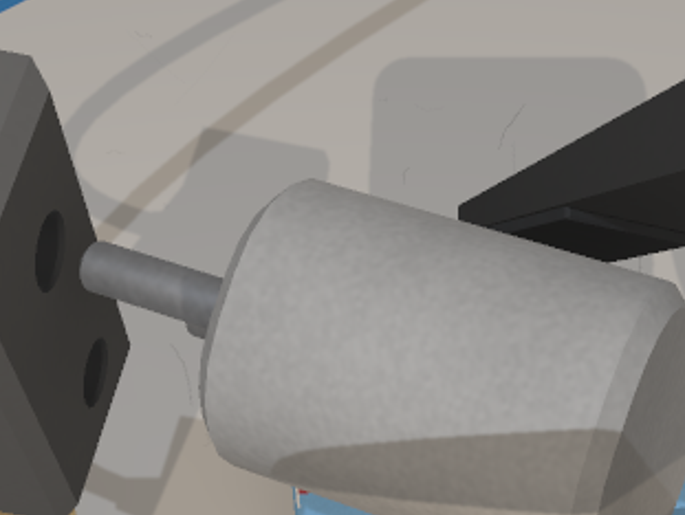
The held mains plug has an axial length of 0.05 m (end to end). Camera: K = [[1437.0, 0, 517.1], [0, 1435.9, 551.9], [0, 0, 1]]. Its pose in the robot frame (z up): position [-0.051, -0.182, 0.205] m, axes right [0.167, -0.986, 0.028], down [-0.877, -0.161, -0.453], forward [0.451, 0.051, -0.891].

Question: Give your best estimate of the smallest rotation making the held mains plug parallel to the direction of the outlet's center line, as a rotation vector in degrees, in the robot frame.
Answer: [10, -1, 14]
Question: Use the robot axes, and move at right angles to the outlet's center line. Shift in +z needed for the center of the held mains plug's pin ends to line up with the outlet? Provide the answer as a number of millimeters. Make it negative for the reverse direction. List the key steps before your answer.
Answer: Move down in the image ≈ 3.5 mm, along [-0.83, 0.04, -0.55]
Move away from the camera ≈ -9.5 mm, along [0.55, 0.05, -0.83]
z: 3.5 × -0.55 + -9.5 × -0.83 = 6.0 mm
=> +6.0
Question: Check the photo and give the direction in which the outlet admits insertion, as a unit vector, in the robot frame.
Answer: [0.00, 1.00, 0.07]
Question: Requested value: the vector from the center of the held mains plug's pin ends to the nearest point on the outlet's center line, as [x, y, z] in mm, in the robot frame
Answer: [-8.1, -0.4, 6.0]
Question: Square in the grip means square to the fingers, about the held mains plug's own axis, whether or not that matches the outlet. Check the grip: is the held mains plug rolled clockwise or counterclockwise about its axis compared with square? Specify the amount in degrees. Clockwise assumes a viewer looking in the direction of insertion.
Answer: clockwise, 3°
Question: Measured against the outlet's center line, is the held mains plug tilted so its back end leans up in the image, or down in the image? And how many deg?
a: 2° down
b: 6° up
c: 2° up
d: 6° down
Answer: d
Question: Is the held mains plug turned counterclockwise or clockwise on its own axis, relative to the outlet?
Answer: counterclockwise
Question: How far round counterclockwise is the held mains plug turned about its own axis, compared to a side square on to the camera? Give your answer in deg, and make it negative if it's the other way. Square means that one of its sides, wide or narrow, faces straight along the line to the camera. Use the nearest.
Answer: -4
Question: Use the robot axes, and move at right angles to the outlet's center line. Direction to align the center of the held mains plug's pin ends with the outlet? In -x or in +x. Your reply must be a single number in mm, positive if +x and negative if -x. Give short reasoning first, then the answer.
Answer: Move down in the image ≈ 3.5 mm, along [-0.83, 0.04, -0.55]
Move away from the camera ≈ -9.5 mm, along [0.55, 0.05, -0.83]
x: 3.5 × -0.83 + -9.5 × 0.55 = -8.1 mm
=> -8.1
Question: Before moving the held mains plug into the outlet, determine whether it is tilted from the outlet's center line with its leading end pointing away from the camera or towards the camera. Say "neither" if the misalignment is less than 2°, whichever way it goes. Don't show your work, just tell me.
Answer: away
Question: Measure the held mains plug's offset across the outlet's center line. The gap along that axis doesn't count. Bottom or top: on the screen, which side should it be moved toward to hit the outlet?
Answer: bottom
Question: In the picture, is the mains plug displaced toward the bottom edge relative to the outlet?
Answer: No
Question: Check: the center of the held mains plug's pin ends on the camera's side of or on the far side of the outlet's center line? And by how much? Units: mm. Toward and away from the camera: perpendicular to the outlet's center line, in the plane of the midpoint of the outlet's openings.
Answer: far side, 9.5 mm
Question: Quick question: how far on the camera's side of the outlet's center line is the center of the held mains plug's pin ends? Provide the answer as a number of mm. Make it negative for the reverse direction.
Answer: -9.5
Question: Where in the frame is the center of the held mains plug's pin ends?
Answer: (146, 290)
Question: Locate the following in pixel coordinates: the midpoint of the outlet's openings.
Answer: (74, 316)
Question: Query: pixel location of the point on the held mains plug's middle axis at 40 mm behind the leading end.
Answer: (551, 419)
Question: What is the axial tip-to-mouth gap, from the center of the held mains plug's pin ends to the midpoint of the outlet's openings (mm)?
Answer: 3.0 mm
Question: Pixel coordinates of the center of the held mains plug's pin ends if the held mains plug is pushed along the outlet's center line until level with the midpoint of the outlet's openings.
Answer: (114, 283)
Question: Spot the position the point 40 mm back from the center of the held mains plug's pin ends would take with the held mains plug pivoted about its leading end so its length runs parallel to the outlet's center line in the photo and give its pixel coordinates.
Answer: (577, 374)
